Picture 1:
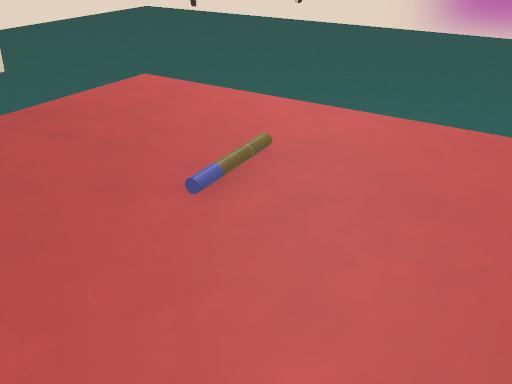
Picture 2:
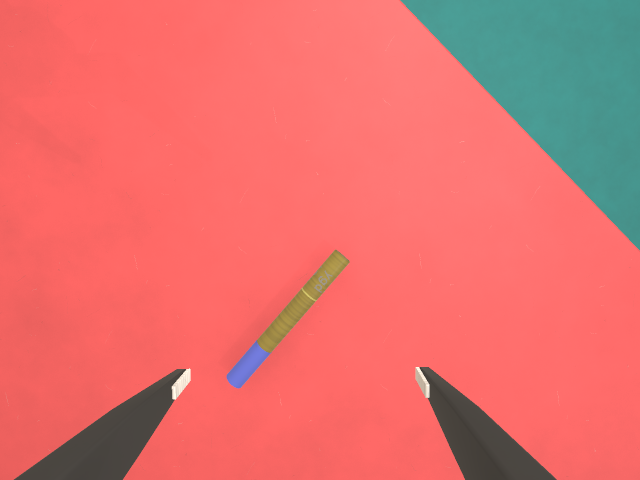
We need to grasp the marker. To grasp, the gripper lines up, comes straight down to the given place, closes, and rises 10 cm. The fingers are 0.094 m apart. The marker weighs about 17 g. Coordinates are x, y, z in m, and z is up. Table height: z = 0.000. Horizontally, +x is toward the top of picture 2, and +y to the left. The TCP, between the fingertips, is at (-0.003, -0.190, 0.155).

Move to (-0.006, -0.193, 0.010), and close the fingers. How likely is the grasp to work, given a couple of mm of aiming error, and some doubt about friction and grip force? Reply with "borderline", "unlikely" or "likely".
borderline
